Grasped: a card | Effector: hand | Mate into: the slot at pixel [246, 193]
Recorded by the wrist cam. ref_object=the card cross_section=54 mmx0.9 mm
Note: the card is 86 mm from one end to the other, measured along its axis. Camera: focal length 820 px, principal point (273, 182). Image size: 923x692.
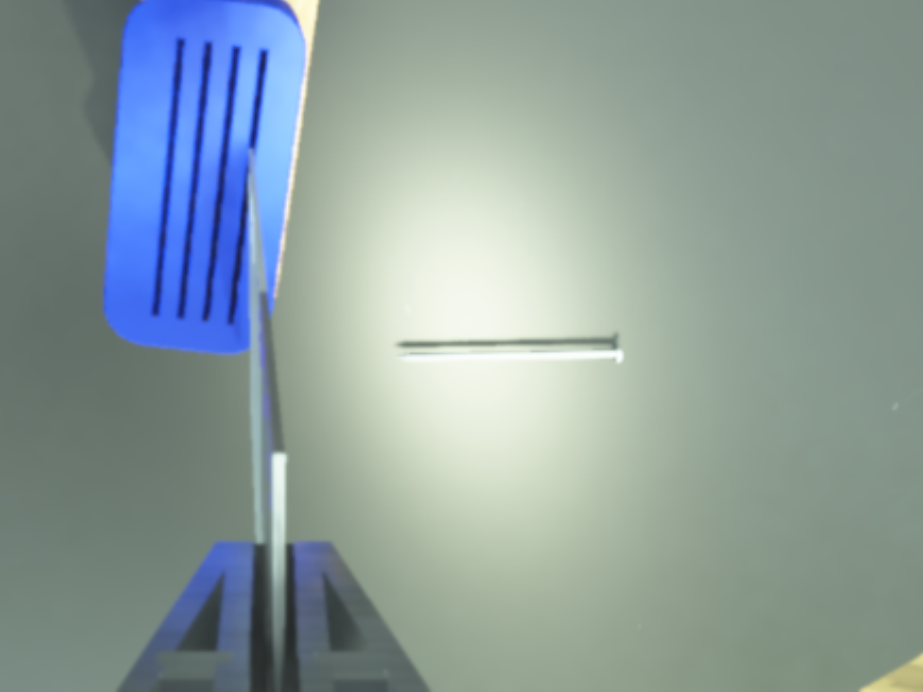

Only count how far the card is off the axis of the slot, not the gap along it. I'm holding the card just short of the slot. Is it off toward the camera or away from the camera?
It's off away from the camera.

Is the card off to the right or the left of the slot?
It's off to the right.

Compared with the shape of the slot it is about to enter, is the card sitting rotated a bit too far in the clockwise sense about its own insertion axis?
No

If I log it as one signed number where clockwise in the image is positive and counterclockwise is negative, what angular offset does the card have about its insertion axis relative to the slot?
-7°

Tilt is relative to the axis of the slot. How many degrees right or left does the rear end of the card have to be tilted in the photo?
3° left.

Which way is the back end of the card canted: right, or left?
It's canted right.

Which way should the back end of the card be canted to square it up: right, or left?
It should be canted left.

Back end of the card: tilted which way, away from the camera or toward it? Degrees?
Away from the camera, 2°

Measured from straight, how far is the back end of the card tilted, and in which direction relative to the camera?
2°, away from the camera

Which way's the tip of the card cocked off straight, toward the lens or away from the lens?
Toward
